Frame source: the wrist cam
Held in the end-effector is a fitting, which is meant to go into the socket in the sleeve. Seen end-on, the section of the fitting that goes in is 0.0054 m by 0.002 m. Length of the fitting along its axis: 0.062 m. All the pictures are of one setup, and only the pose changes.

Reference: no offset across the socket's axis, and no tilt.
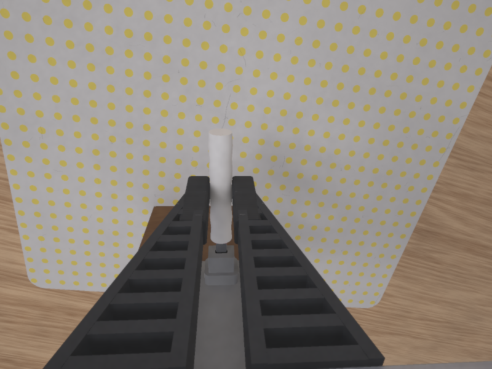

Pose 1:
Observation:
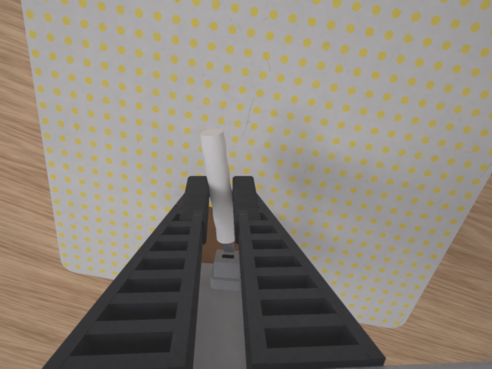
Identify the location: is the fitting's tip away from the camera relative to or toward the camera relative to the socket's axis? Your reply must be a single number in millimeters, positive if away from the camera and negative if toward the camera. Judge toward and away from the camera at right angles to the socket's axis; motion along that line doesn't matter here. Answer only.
1
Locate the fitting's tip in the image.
[229, 250]
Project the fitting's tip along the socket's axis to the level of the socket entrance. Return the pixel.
[229, 254]
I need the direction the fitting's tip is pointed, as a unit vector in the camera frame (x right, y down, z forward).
[0.09, 0.88, 0.46]
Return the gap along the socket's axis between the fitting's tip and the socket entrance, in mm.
2

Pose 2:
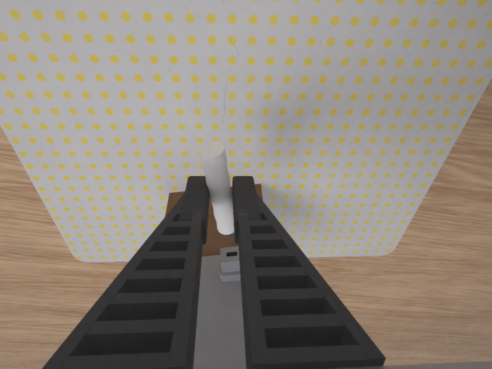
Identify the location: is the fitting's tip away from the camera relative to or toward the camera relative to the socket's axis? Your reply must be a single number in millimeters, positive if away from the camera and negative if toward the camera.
5
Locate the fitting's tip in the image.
[228, 235]
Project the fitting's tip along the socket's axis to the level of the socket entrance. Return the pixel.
[231, 246]
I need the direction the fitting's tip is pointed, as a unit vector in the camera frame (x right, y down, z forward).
[0.07, 0.66, 0.75]
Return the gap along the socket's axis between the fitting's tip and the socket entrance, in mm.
10

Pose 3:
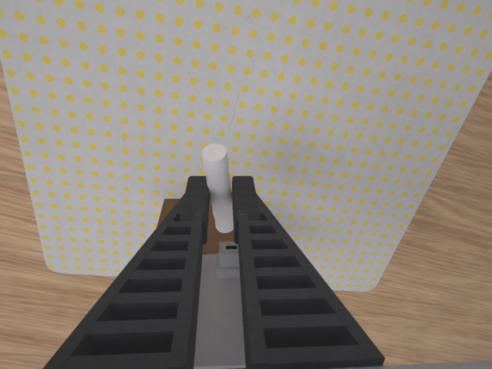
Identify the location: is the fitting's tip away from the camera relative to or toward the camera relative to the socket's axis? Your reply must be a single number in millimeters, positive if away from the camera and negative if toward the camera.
4
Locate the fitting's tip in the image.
[226, 232]
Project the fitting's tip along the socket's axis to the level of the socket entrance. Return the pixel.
[226, 242]
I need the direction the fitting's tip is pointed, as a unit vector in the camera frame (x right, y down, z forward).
[0.03, 0.62, 0.78]
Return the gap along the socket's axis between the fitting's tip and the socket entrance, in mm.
7

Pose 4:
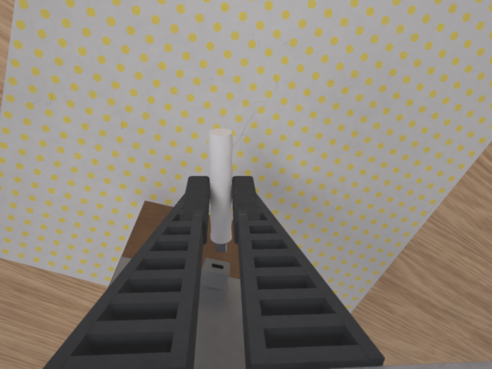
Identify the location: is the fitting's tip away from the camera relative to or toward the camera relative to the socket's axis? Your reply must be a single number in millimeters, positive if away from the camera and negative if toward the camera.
3
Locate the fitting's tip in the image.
[221, 251]
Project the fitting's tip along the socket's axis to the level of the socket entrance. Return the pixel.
[217, 262]
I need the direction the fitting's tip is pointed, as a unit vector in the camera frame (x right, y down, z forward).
[-0.03, 0.89, 0.46]
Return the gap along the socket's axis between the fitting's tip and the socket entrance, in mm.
7

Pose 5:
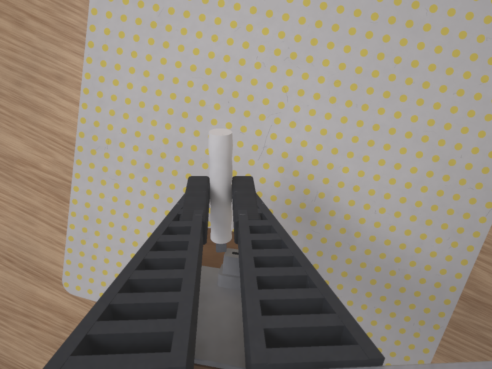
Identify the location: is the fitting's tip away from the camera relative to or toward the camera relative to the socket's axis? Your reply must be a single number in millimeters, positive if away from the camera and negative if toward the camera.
-1
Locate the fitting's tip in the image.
[221, 251]
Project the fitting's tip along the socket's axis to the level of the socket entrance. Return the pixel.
[221, 253]
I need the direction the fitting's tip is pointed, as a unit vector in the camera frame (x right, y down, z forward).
[-0.03, 0.89, 0.46]
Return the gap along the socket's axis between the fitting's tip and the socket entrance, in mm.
1

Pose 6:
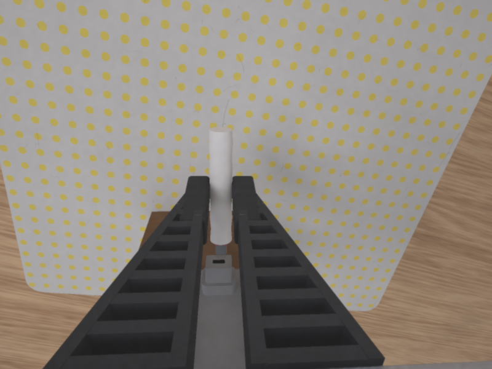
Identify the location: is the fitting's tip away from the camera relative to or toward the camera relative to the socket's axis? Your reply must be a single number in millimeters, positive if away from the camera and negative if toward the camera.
0
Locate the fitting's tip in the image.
[221, 253]
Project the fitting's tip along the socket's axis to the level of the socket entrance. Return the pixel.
[221, 261]
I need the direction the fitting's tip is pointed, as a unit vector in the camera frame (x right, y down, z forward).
[-0.03, 0.92, 0.39]
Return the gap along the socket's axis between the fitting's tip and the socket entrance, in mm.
5

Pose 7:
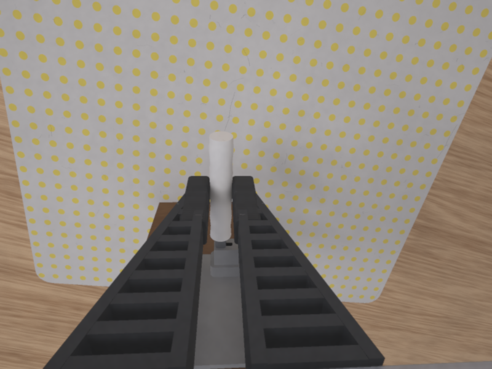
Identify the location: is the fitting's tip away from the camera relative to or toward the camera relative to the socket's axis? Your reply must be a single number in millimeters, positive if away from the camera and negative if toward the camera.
-2
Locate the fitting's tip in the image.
[220, 246]
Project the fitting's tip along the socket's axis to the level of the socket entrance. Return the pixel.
[220, 247]
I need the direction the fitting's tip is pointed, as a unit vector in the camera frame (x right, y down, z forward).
[-0.05, 0.83, 0.56]
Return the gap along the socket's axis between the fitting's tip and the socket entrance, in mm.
0
